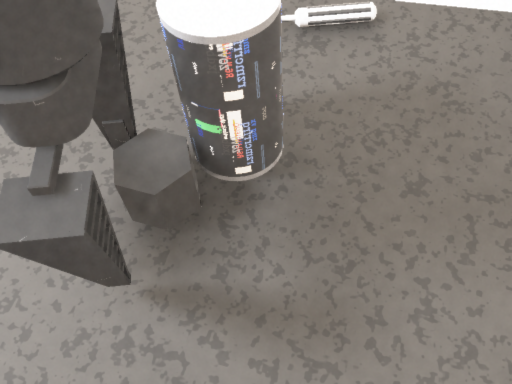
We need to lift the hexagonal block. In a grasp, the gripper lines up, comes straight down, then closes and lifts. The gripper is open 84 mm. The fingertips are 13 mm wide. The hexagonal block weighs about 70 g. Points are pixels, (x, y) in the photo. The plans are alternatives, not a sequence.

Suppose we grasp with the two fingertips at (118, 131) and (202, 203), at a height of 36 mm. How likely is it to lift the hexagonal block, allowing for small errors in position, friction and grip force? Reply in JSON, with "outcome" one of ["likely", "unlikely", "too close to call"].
{"outcome": "likely"}

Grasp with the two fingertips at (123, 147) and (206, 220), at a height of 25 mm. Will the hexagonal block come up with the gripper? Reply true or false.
true

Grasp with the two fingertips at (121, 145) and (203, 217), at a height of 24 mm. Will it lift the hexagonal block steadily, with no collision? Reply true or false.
true

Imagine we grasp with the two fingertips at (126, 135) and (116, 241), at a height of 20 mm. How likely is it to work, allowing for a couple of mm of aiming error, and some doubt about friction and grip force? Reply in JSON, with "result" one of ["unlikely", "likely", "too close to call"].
{"result": "too close to call"}

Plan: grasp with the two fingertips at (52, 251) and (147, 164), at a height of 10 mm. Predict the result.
A finger hits the hexagonal block on the way in.

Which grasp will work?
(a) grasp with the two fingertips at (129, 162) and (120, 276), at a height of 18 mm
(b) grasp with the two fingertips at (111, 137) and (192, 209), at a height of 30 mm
(b)
